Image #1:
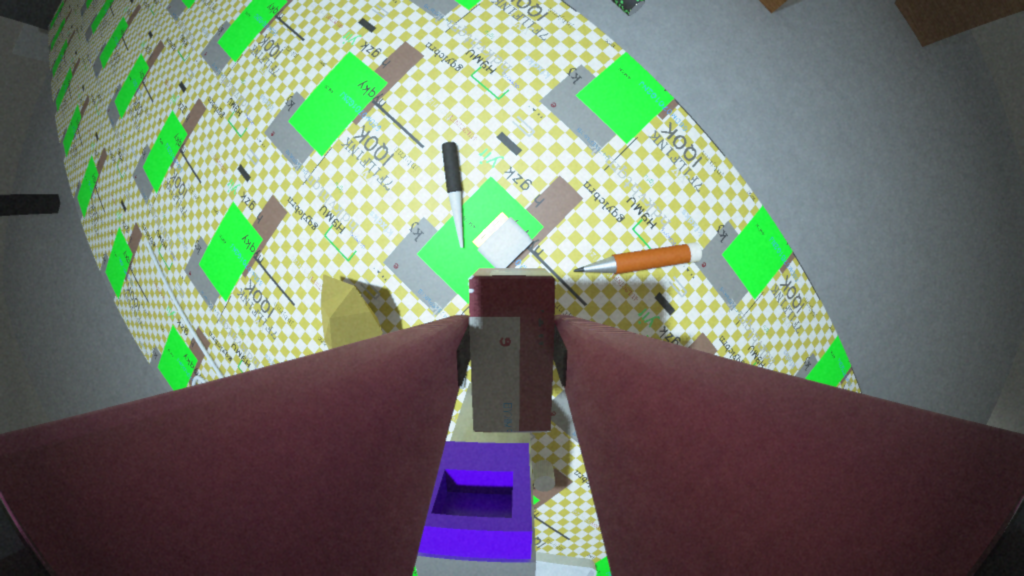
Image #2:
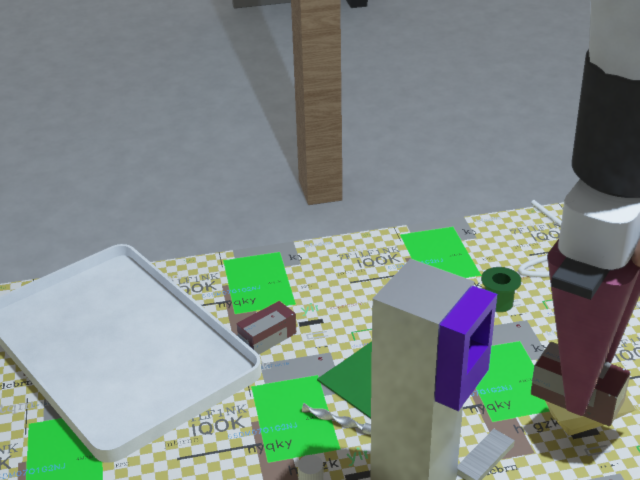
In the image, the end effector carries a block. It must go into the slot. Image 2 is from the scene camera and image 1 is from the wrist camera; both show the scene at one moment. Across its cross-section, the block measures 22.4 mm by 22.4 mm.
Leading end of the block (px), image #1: (511, 416)
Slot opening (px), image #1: (475, 491)
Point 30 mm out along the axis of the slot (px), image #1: (471, 429)
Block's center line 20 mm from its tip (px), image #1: (511, 357)
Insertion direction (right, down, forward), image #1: [0.00, 0.99, 0.14]
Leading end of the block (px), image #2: (539, 367)
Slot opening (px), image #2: (479, 341)
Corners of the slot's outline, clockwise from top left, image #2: (492, 308), (488, 346), (466, 375), (470, 337)
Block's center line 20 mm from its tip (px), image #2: (574, 381)
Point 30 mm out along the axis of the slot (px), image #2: (526, 360)
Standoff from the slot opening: 4.3 cm
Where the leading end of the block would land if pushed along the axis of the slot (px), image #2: (469, 340)
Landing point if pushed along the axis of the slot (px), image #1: (511, 513)
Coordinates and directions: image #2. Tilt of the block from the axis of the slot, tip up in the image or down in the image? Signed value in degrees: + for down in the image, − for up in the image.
0
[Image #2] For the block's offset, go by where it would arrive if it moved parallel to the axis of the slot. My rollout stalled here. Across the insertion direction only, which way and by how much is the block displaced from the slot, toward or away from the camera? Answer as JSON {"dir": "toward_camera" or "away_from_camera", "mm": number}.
{"dir": "toward_camera", "mm": 19}
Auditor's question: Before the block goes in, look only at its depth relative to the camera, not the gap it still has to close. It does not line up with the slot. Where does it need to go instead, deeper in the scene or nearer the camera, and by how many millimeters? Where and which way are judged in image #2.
Deeper in the scene, 19 mm
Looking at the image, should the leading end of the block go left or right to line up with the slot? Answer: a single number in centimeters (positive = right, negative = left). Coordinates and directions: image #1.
-1.4
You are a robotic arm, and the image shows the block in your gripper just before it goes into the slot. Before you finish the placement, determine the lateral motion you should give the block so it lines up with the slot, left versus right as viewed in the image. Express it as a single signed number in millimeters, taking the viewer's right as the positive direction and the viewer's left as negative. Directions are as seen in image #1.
-14 mm
